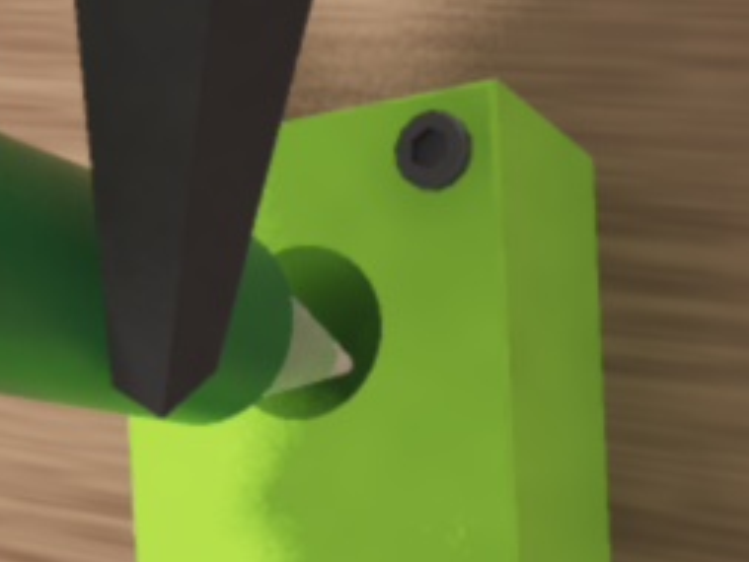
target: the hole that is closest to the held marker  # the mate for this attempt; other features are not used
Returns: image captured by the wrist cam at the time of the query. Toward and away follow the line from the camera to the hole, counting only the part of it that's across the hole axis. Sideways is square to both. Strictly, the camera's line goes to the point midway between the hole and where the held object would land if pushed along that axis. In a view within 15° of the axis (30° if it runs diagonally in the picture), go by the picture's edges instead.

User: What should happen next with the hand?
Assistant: Move the held marker 2 mm up in the image and 8 mm away from the camera. Then slide it straight in.
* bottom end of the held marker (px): (343, 364)
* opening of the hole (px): (300, 333)
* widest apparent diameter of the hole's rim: 177 px
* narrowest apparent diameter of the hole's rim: 157 px
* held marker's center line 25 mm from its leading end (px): (223, 331)
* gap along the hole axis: 8 mm
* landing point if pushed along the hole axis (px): (375, 373)
